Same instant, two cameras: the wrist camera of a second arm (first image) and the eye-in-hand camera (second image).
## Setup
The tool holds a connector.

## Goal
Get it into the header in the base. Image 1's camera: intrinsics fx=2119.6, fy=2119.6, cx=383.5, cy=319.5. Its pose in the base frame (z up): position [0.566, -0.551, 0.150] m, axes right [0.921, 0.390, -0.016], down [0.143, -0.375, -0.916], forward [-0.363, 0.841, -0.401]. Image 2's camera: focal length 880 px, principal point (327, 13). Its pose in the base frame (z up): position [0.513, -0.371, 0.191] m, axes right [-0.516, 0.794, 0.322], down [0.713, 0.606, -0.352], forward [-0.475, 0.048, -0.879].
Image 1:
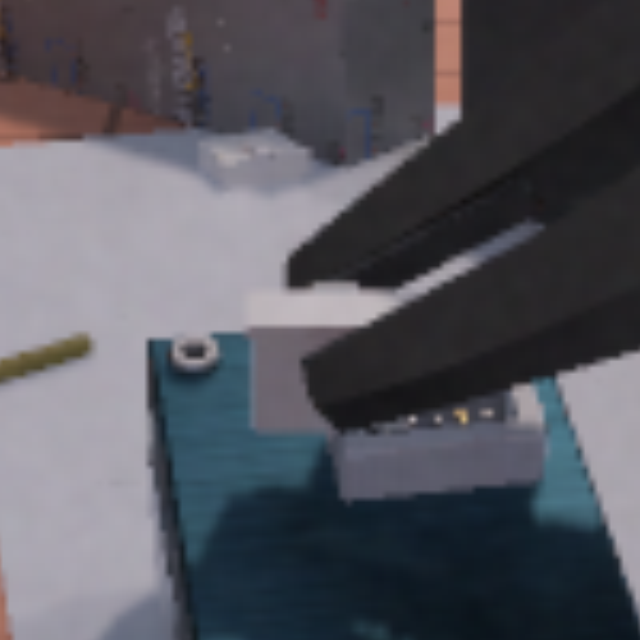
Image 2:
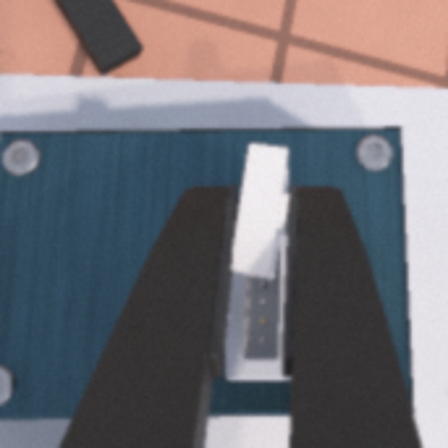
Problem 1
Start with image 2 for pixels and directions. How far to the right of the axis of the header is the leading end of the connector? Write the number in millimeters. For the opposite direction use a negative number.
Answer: 0.4
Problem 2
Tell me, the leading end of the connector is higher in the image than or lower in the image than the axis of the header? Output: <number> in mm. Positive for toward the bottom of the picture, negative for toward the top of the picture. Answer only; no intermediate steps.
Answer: -12.8
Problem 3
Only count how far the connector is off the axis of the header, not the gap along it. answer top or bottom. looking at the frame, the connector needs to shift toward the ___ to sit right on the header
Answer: bottom
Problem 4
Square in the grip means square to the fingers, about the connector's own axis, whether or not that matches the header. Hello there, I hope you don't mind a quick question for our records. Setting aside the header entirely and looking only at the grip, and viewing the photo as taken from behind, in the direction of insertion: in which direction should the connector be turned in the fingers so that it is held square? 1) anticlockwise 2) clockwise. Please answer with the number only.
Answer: 1
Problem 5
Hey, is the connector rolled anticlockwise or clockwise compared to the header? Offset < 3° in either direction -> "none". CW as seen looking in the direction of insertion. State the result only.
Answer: clockwise
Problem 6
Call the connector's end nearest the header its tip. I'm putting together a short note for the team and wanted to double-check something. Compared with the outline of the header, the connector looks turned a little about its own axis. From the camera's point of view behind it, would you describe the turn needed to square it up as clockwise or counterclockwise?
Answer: Counterclockwise
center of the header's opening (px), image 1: (438, 409)
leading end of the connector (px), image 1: (329, 415)
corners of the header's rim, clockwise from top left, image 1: (356, 399), (509, 384), (520, 419), (365, 434)
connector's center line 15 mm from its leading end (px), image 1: (333, 319)
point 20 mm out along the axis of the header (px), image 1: (449, 280)
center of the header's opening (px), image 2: (262, 301)
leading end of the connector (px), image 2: (266, 223)
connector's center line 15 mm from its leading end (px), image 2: (260, 209)
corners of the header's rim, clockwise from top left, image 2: (245, 244), (280, 244), (279, 360), (242, 360)
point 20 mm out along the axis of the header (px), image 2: (252, 292)
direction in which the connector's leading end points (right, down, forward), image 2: [0.00, 0.37, 0.93]
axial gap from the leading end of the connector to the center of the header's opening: 0.1 mm
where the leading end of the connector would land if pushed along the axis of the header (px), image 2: (266, 223)
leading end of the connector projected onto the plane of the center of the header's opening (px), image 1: (329, 416)
